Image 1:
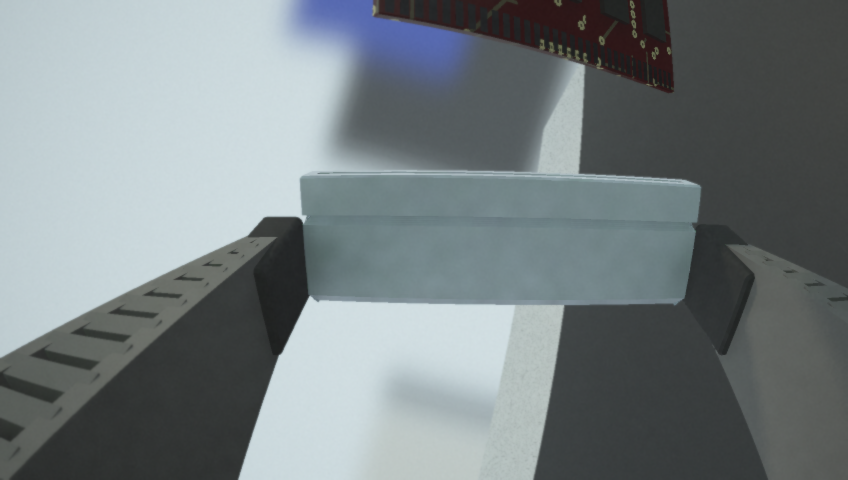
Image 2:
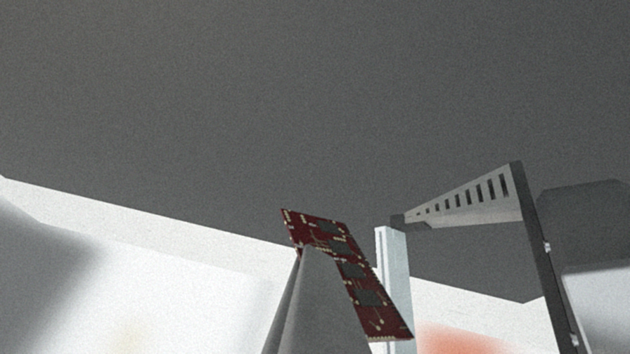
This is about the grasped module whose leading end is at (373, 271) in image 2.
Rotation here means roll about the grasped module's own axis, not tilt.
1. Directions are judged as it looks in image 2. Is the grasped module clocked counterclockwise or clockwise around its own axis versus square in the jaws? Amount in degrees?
0°
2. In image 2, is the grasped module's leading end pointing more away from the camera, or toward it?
away
